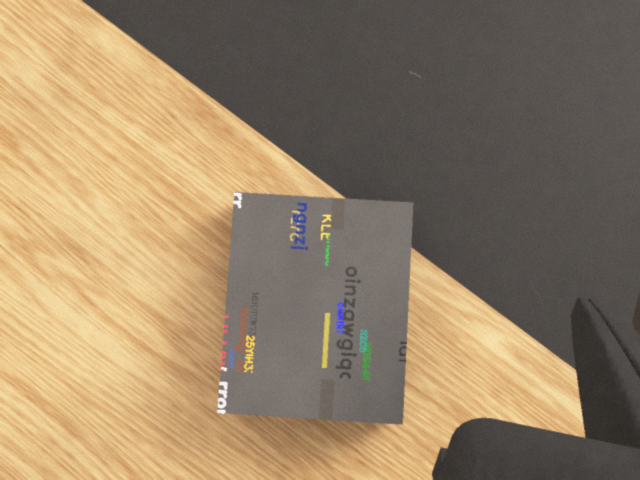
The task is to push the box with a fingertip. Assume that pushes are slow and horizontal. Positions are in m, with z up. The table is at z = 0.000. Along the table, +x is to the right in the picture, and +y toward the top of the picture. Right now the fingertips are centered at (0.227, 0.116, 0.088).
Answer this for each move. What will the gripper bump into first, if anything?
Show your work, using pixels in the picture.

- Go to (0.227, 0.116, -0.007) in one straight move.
Path of the gripper's tip: (583, 306) to (518, 308)
Height above the table: 0.088 m to -0.007 m
After 0.086 m, a finger hits the table at (525, 314).
Answer: The table
